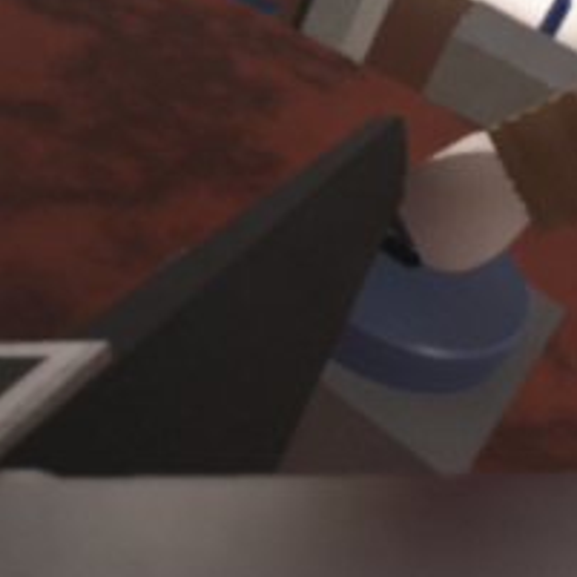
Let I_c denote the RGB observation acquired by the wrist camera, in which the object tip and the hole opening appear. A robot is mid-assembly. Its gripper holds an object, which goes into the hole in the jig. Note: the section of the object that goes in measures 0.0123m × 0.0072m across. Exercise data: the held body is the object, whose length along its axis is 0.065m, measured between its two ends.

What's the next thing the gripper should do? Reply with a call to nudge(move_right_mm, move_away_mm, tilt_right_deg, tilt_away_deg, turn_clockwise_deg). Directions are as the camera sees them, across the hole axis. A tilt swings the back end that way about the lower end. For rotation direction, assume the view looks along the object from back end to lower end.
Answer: nudge(2.2, -0.1, -31, 9, 1)

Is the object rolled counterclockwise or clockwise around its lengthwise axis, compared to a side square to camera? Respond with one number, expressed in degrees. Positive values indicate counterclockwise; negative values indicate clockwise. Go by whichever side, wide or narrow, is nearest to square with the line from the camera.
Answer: 7
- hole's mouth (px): (398, 250)
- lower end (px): (398, 230)
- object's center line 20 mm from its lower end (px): (468, 199)
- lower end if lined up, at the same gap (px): (406, 235)
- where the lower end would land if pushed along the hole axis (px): (389, 246)
